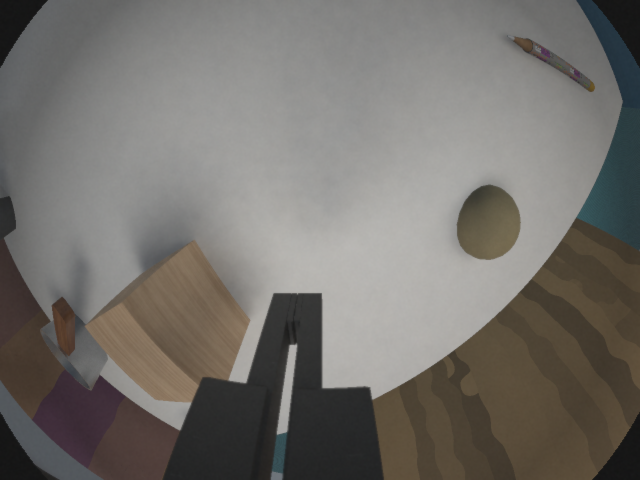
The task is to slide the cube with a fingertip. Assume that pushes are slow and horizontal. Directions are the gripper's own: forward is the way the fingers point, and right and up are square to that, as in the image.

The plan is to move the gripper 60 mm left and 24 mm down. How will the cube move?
It slides along with almost no turn.

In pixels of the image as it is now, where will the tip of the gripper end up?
(186, 334)

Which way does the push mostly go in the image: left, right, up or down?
left
